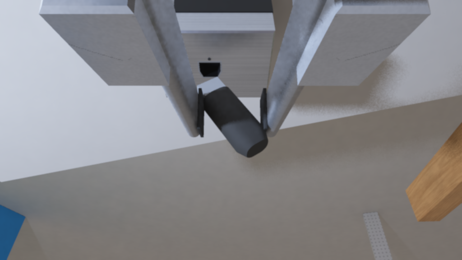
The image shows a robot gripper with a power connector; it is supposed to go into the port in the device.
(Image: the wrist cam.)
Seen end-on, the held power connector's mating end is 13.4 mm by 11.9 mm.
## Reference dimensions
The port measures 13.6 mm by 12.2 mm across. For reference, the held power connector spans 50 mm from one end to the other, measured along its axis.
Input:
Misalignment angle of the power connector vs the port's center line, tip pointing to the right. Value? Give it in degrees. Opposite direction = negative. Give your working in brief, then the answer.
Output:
Tip at (207, 88)
30 mm back along its center line: (236, 122)
If it were straight, that would be at (204, 128)
The difference has a component of 31.0 px to the right
At about 1.89 px/mm, that's 31.0 / 1.89 = 16.4 mm
Its back end leans asin(16.4 / 30) = 33° that way, so its tip points to the left
=> -33

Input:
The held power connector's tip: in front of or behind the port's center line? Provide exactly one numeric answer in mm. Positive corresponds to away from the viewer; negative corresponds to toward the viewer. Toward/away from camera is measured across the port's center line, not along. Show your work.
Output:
Tip at (207, 88), port at (210, 69)
Gap along the axis ≈ 25.2 mm
Pushed straight in, it lands at (209, 60)
Its miss has a component of 9.0 px toward the viewer
Scale that way ≈ 1.22 px/mm
Offset = 9.0 / 1.22 = 7.4 mm
=> -7.4

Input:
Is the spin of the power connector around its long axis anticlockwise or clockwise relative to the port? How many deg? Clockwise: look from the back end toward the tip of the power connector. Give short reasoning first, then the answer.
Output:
Across its tip, its midline runs from (197, 92) to (217, 83)
Matched to the port, that would run from (197, 92) to (217, 83)
So it's rolled about 0°
=> 0°

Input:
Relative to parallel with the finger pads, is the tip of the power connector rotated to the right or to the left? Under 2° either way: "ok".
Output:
Left

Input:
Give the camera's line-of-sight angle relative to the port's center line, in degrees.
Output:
40°

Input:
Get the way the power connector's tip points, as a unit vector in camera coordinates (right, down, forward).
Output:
[-0.55, -0.68, 0.49]

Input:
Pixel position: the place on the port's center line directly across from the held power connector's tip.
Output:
(208, 97)
